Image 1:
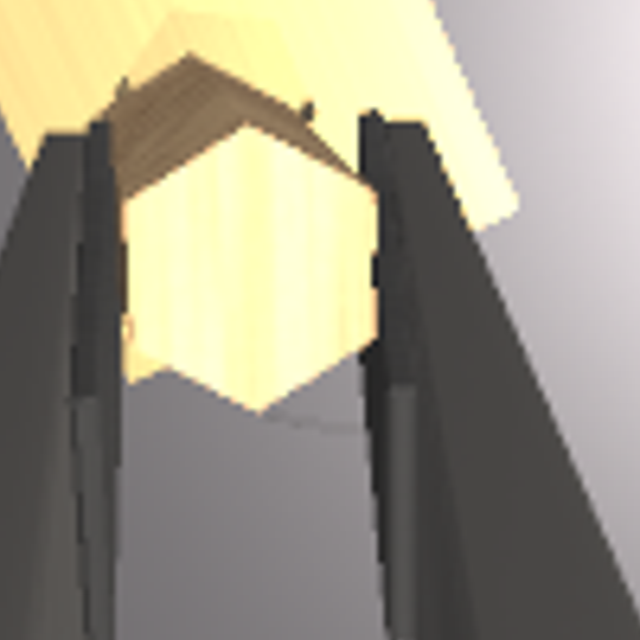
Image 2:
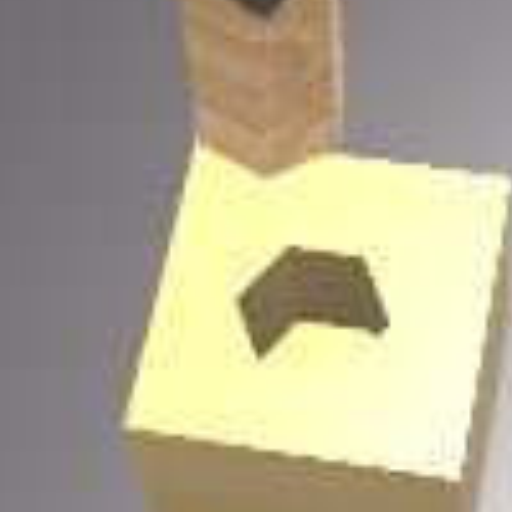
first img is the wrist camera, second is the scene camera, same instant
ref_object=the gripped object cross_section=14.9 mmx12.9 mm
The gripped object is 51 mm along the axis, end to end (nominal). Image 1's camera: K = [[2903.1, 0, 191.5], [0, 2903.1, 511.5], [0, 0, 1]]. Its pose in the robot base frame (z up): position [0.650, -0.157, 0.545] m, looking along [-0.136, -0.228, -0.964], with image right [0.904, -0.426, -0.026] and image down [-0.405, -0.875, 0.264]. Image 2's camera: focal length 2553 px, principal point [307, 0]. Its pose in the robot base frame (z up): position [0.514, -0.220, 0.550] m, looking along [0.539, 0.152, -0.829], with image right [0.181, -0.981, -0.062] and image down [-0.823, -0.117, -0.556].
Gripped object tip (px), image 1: [194, 162]
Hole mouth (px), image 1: [214, 104]
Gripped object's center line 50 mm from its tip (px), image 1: [251, 268]
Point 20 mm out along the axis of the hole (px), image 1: [209, 139]
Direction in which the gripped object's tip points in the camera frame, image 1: [-0.06, -0.23, 0.97]
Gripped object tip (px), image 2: [272, 114]
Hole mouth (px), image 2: [312, 311]
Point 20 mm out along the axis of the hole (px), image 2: [300, 220]
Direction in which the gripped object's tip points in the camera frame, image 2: [0.04, 0.63, 0.77]
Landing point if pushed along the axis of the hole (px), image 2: [299, 310]
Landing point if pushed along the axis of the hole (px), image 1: [206, 89]
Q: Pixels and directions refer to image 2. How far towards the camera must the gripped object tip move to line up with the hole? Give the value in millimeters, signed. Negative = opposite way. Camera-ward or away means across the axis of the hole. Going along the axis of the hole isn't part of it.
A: 0.3
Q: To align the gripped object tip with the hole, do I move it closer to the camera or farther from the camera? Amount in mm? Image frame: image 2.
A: Closer, 0.3 mm
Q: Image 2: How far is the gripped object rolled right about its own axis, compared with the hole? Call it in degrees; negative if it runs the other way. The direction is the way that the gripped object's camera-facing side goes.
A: -22.7
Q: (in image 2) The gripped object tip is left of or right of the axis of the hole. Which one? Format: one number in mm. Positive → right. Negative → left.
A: -1.4
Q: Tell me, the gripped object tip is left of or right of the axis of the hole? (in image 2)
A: Left
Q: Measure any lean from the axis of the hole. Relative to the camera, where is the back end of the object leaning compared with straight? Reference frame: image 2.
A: Away from the camera
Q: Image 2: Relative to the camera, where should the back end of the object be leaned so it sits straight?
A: Toward the camera
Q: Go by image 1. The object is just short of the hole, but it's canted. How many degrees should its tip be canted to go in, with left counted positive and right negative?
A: -4.9°
